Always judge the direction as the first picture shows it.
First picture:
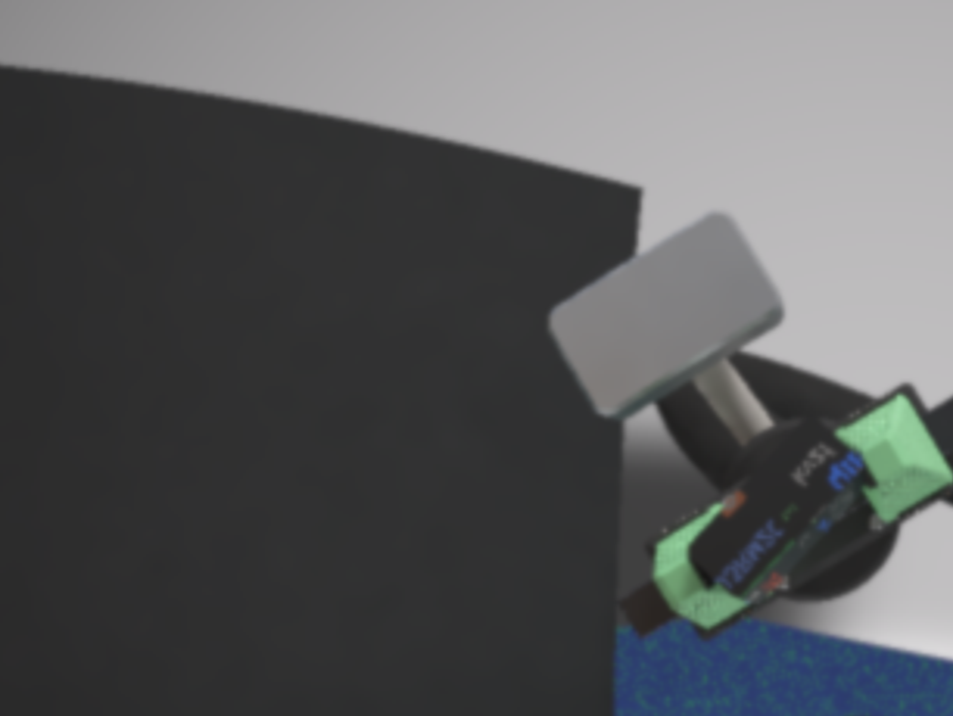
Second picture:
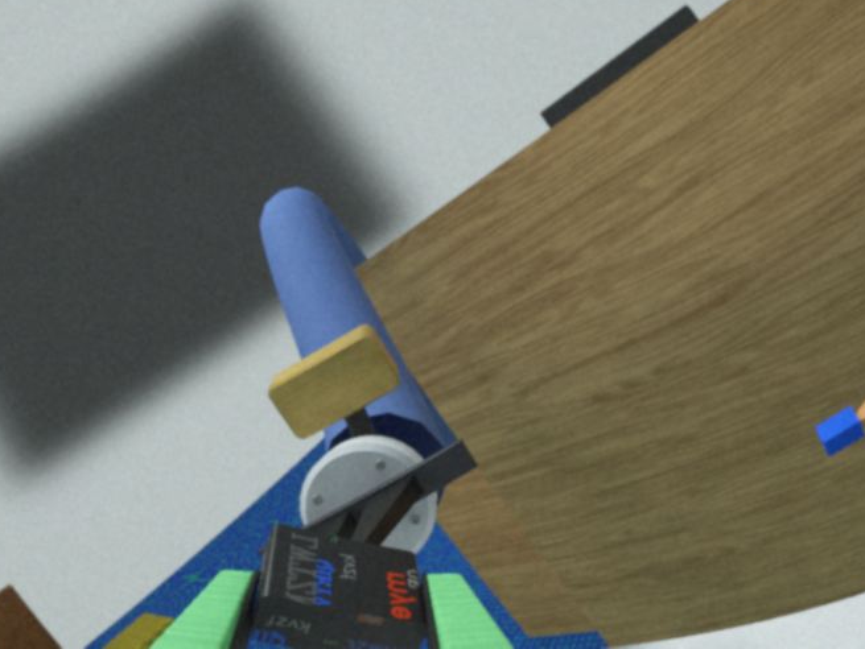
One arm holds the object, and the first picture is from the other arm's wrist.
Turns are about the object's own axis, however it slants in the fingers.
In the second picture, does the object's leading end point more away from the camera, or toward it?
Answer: Away
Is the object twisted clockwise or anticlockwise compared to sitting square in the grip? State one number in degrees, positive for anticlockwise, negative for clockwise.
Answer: 16.6
